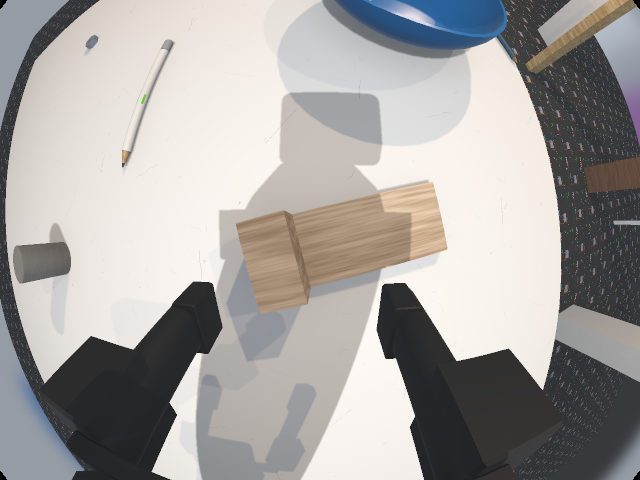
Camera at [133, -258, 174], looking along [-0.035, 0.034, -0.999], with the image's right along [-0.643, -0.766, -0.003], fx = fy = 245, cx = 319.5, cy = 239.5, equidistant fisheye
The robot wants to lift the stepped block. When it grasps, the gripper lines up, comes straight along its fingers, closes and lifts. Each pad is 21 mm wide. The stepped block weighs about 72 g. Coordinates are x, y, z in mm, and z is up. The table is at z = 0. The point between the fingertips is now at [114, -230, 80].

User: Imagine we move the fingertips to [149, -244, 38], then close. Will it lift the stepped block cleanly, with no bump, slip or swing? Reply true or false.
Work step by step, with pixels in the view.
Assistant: Open fingertips: [226, 223] and [342, 221]
Their height above the table: 38 mm
Way in: clear.
The fingers overlap it by 14 mm from their tips.
Width at the pads: 29 mm
Once gripped, the pads press on it head-on.
Weight: about 72 g
Center of mass: [323, 246]
The pads can hold that.
Answer: true
